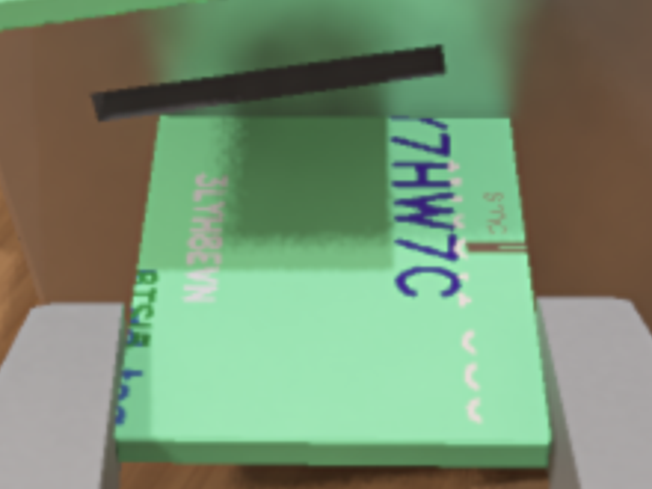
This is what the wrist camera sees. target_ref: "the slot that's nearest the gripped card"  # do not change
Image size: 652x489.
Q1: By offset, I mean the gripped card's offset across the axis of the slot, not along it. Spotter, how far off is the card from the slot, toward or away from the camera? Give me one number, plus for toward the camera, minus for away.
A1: -3.4 mm

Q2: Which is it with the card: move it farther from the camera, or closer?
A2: Move it closer to the camera, 3.4 mm.

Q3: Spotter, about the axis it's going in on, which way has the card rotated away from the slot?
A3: Clockwise

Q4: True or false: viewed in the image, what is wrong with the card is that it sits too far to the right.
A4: True
